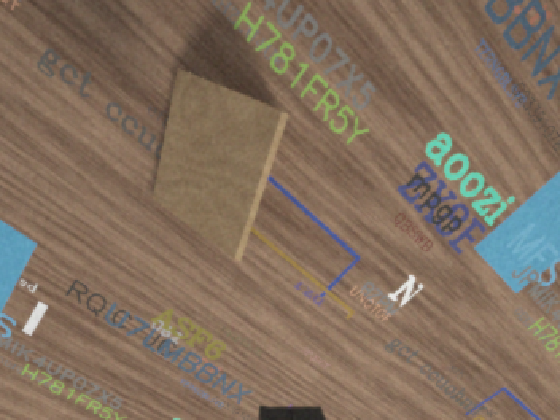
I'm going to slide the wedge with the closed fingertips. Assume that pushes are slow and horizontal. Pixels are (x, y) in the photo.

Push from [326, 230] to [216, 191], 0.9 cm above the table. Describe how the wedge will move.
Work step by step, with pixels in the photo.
In the photo, it goes mostly left.
The center of mass is at [225, 166].
The push's line passes below the center of mass.
Pushing left, below the center of mass, turns it clockwise.
Answer: It slides, and turns clockwise by about 40° (seen from above).
